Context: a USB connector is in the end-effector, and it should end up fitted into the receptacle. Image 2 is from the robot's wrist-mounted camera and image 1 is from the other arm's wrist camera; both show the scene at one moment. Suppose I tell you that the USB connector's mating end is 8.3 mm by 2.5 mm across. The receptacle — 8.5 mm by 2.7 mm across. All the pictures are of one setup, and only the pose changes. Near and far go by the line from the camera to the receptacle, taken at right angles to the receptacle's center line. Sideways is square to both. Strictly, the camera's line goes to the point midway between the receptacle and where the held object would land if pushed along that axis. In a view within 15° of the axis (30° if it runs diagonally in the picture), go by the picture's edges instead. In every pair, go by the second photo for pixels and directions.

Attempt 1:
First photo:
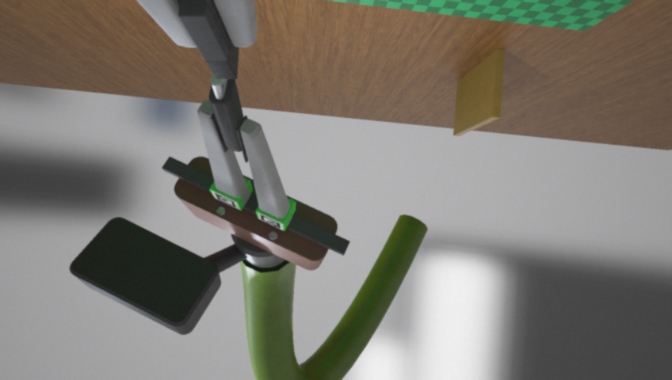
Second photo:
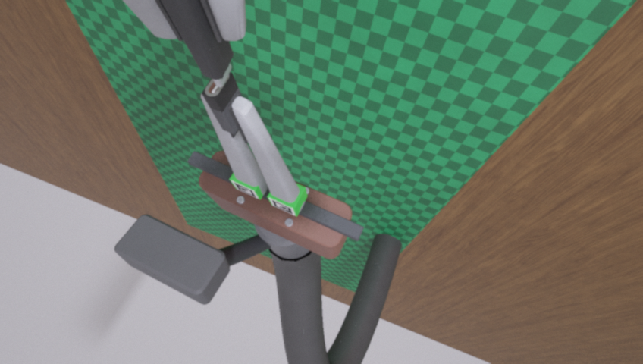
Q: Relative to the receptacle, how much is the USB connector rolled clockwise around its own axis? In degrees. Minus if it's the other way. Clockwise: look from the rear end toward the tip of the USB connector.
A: -4
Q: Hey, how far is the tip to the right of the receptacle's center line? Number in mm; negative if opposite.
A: 3
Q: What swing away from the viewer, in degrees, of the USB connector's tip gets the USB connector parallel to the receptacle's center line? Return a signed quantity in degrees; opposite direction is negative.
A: -9
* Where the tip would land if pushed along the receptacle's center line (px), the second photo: (229, 88)
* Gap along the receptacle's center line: 7 mm

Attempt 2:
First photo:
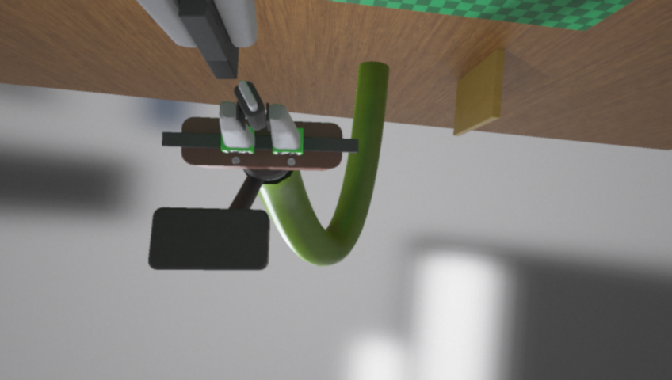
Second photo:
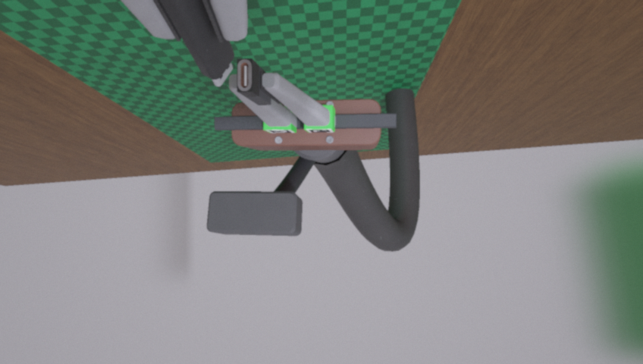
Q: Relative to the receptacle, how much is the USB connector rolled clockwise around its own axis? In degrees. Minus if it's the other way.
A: 28
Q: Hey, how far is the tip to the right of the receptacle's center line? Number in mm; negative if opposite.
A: -2
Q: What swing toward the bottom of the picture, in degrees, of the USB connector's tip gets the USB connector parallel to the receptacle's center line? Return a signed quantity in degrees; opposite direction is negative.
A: -14
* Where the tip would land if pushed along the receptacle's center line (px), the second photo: (237, 85)
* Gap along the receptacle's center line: 12 mm

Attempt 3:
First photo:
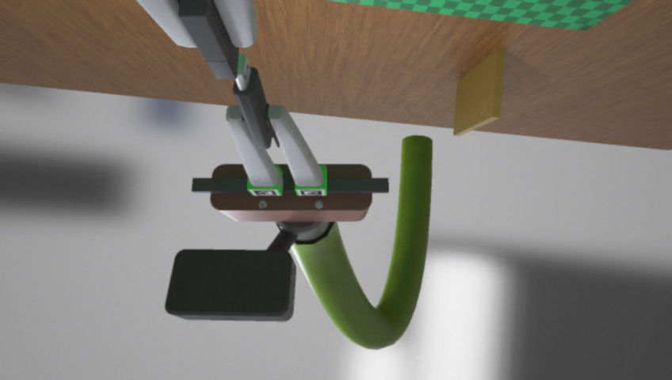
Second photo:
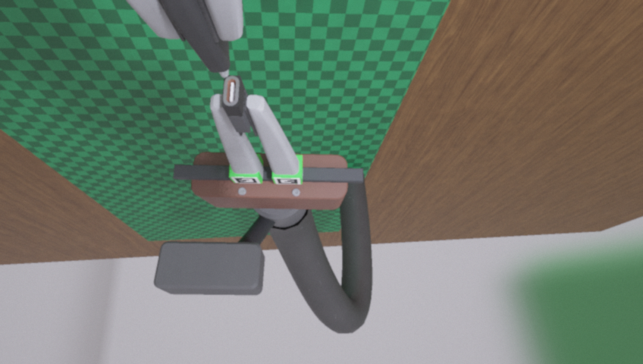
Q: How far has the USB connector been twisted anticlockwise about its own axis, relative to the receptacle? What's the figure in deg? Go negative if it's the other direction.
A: 6
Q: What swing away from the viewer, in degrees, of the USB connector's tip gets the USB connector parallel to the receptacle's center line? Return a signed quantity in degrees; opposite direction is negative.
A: -8
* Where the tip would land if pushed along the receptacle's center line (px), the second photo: (230, 79)
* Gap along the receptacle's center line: 9 mm

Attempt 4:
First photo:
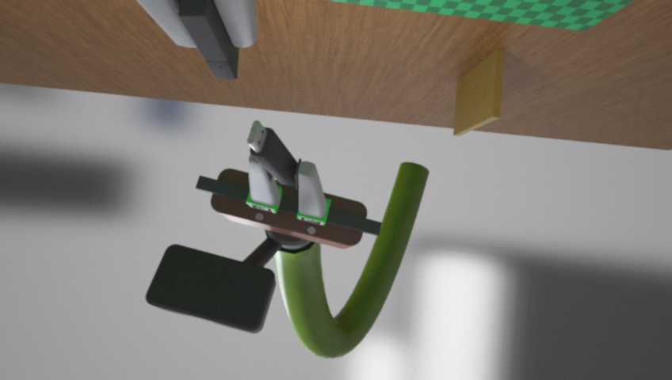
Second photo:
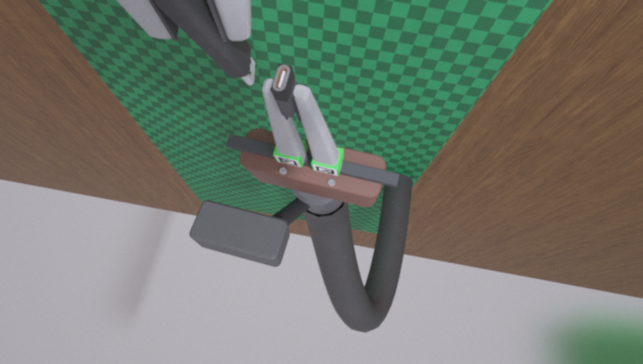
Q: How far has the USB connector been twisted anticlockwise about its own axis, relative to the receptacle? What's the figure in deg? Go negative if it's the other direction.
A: 14
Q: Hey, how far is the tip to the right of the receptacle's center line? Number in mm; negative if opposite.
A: -9
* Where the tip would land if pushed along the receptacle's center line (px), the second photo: (266, 103)
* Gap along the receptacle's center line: 22 mm
